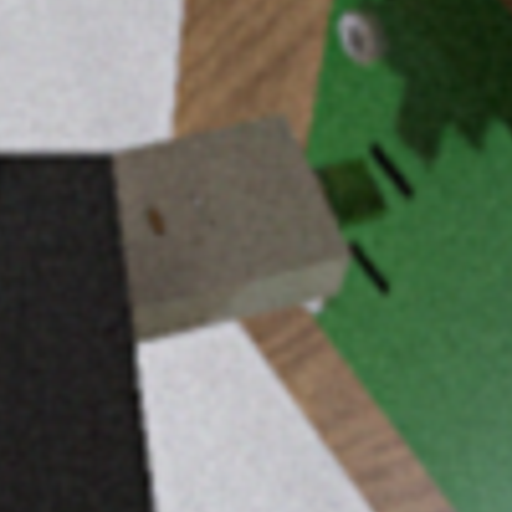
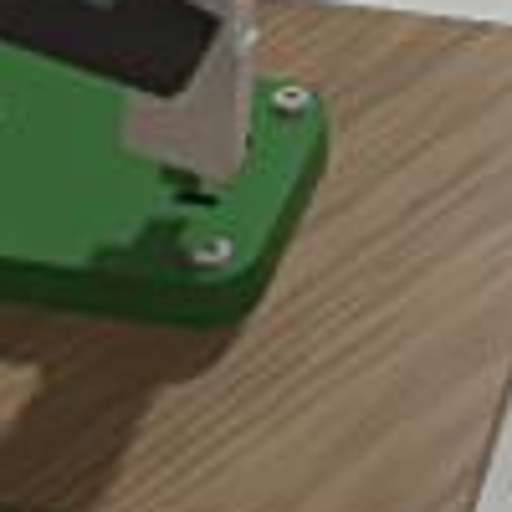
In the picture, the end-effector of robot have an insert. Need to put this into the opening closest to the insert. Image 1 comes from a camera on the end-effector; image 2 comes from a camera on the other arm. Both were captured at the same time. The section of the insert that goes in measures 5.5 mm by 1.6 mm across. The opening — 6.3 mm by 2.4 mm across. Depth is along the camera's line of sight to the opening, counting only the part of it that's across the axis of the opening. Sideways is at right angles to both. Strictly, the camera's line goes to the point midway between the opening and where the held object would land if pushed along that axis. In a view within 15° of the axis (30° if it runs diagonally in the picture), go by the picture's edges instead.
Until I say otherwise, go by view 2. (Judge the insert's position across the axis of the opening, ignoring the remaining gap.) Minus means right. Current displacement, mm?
1.8 mm
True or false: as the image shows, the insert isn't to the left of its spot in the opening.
False
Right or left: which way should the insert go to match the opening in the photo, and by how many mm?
Right, 1.8 mm
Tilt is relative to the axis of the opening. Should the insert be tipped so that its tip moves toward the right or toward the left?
Its tip should move toward the right.
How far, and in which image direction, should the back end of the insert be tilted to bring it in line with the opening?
8.3° to the left
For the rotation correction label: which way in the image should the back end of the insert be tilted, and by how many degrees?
Left, 8.3°
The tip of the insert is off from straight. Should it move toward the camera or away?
toward
